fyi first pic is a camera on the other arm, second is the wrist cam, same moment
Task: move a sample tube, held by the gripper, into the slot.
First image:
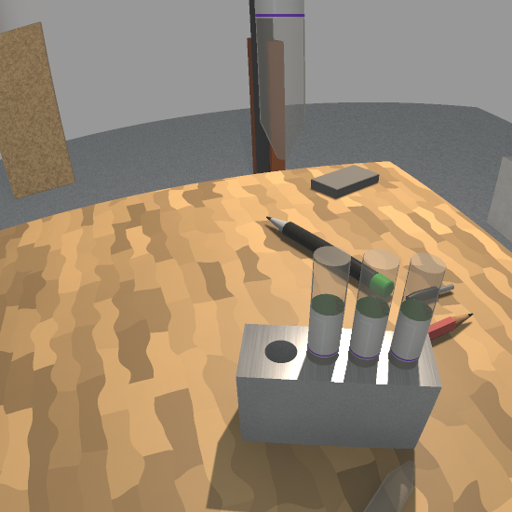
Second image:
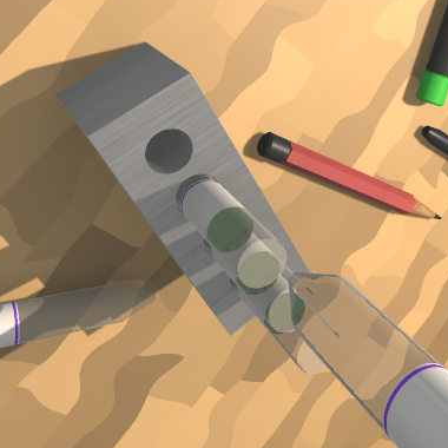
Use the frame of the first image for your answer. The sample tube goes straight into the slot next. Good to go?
Yes. It's lined up and straight, so slide it straight in.
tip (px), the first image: [282, 157]
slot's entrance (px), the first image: [281, 351]
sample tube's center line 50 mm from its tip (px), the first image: [279, 6]
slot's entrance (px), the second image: [169, 151]
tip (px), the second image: [295, 279]
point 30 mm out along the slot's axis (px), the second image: [202, 184]
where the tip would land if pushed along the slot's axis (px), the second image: [169, 152]
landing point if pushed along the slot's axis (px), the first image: [281, 351]
